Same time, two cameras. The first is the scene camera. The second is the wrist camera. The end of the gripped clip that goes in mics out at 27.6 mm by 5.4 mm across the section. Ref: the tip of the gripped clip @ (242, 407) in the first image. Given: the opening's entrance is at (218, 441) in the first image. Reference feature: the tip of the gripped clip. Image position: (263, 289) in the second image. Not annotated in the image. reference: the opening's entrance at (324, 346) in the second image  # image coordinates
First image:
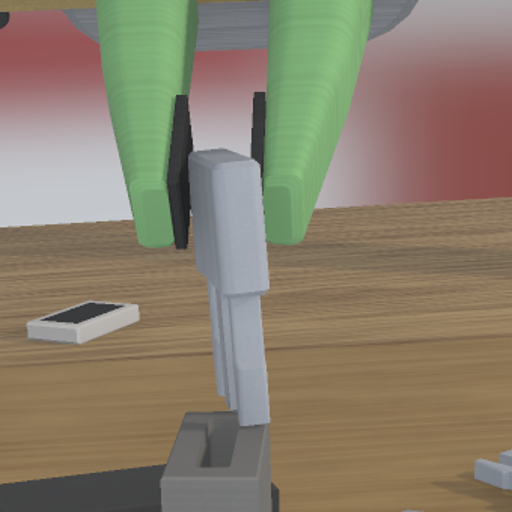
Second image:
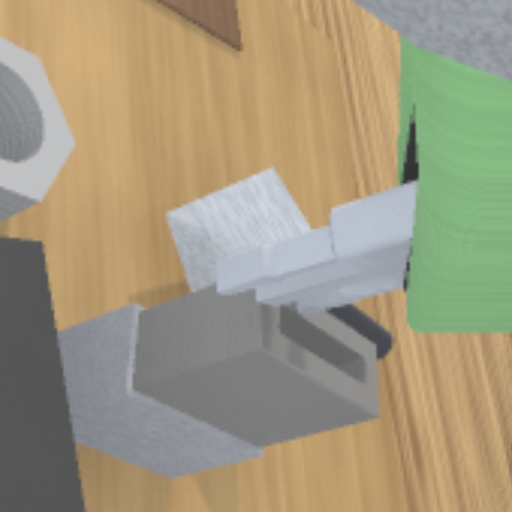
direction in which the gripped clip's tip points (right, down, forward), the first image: [0.10, 0.97, 0.22]

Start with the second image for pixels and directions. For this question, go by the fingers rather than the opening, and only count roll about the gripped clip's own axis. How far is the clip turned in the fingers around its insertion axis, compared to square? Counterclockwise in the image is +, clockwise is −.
14.7°

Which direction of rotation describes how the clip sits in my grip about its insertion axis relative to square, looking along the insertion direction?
Counterclockwise

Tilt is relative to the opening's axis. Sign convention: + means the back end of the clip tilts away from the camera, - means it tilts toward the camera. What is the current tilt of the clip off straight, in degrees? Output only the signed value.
-1.9

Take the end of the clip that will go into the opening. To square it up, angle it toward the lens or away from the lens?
Toward the lens
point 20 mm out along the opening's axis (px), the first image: (215, 328)
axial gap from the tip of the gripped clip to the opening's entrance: 0.5 mm

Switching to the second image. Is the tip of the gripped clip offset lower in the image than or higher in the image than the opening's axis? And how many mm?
12.9 mm higher

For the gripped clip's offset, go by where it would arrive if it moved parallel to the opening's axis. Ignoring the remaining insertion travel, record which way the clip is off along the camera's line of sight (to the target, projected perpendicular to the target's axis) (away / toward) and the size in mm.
Toward, 14.9 mm

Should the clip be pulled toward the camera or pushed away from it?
pushed
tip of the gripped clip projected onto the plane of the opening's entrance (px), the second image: (260, 290)
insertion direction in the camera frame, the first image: [0.04, 0.97, 0.23]

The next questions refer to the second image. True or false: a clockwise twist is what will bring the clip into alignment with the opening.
True

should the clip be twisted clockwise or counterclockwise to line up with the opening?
clockwise

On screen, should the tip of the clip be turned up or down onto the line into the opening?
down
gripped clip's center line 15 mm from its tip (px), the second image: (336, 267)
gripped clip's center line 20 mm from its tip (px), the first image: (233, 302)
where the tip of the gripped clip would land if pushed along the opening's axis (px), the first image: (242, 409)
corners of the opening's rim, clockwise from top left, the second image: (279, 302), (365, 357), (366, 386), (279, 332)
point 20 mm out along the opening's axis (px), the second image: (421, 316)
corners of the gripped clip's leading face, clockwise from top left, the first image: (216, 393), (244, 389), (270, 422), (240, 426)

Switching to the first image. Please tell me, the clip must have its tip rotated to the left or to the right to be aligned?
To the left.

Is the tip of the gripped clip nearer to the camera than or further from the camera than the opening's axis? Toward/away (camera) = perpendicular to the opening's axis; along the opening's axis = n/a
further

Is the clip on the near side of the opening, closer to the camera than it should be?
No

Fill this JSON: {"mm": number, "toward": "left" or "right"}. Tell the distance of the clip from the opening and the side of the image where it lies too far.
{"mm": 4.4, "toward": "right"}

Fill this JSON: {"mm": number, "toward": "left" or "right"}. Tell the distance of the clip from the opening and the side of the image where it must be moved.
{"mm": 4.4, "toward": "left"}
